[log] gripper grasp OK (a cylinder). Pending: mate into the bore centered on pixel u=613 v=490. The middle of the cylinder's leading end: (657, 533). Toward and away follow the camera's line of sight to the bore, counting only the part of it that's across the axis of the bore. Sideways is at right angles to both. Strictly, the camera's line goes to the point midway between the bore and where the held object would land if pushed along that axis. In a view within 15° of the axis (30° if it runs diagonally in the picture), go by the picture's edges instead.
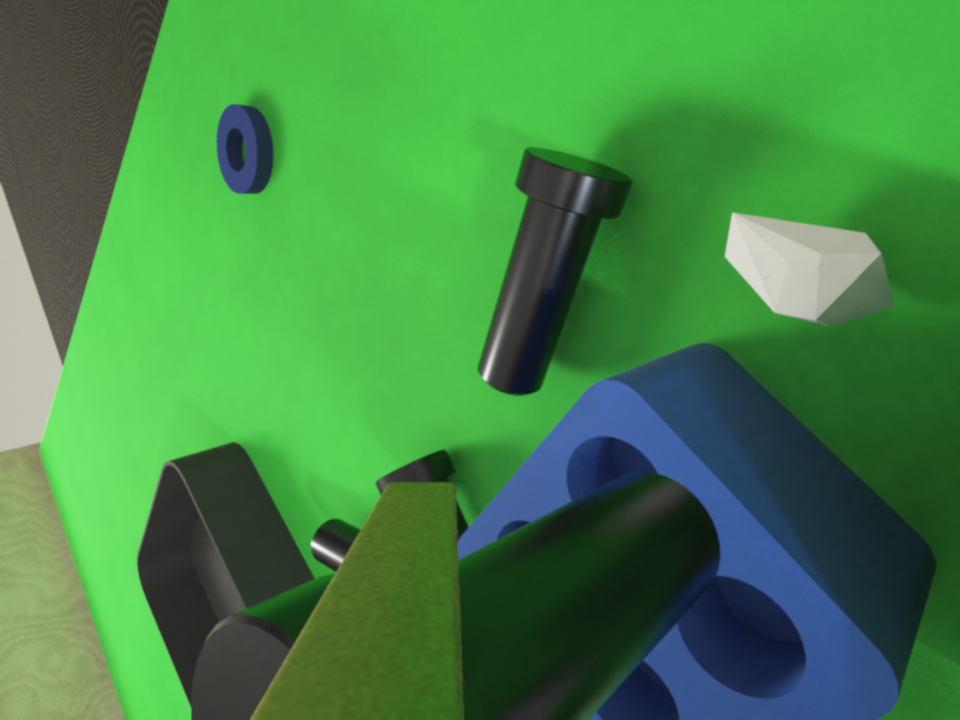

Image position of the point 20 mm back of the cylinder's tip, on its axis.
(600, 576)
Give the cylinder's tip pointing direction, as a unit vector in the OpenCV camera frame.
[0.65, -0.08, 0.76]
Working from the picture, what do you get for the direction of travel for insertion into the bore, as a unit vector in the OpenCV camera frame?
[0.68, -0.18, 0.71]
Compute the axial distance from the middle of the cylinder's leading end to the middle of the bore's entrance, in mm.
24.6
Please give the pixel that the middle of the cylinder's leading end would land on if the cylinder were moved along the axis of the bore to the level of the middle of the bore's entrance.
(713, 485)
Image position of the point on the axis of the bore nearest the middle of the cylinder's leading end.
(549, 532)
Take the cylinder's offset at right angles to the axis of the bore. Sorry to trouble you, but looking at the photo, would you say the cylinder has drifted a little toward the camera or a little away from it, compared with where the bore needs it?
toward
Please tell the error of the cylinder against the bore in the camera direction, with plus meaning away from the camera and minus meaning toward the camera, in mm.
-21.0 mm
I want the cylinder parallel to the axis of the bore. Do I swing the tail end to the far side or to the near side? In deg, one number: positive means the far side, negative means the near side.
6
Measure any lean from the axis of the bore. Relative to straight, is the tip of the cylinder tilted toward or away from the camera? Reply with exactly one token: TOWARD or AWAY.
AWAY
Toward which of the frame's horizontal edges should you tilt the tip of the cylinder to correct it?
Toward the top edge
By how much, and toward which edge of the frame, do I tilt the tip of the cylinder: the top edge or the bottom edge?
2° toward the top edge
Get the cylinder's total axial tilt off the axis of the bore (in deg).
6
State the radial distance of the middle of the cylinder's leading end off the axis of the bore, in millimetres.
23.8
